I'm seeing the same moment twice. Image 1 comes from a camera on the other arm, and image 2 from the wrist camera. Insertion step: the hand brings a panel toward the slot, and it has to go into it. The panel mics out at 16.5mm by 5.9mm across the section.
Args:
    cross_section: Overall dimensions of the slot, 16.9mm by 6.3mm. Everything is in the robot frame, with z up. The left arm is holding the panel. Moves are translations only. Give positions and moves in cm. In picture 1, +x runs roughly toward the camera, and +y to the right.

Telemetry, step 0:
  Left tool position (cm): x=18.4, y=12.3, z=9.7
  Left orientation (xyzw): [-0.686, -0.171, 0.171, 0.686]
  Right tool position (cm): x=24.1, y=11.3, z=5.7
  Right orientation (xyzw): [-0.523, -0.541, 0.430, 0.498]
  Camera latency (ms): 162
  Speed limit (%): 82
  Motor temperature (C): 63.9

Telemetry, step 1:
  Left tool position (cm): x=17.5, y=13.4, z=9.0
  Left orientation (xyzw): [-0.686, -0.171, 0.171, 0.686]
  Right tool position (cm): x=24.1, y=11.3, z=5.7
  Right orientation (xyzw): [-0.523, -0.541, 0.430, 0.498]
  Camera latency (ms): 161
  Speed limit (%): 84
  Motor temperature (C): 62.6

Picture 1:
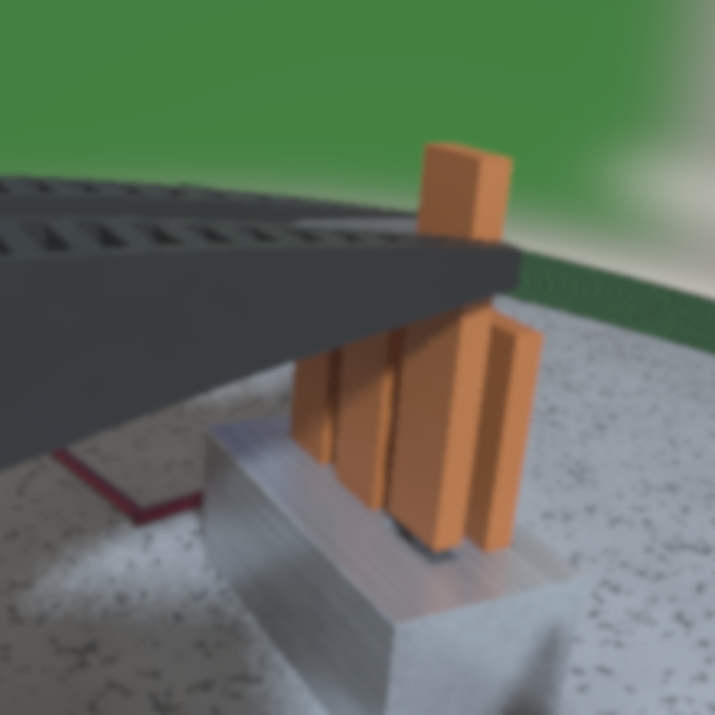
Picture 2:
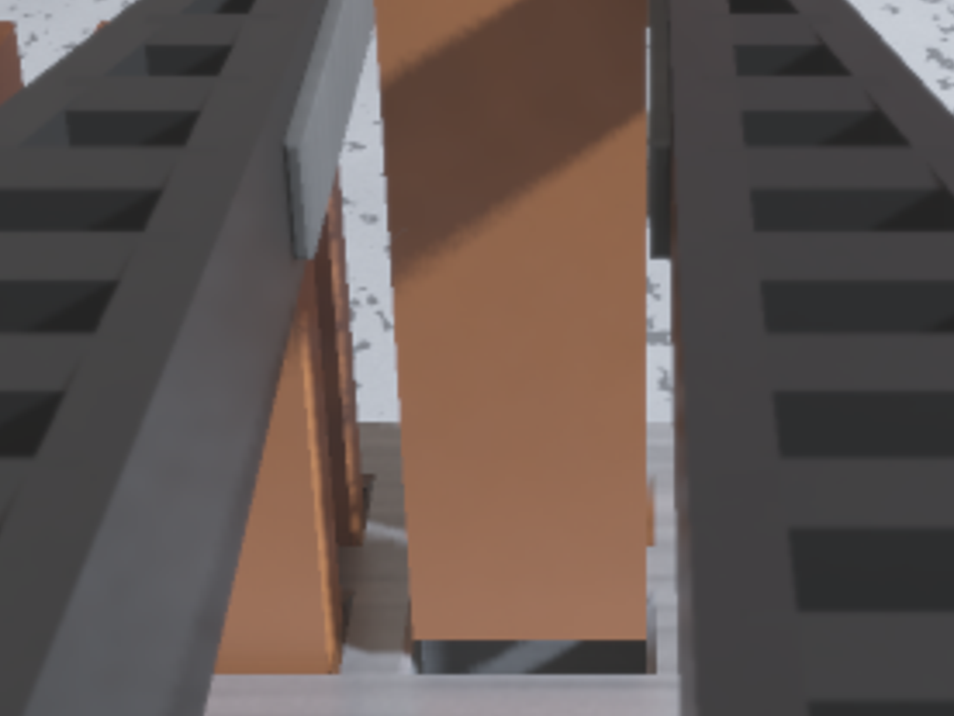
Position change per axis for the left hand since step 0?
x=-0.9, y=1.1, z=-0.7
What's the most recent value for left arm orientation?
[-0.686, -0.171, 0.171, 0.686]
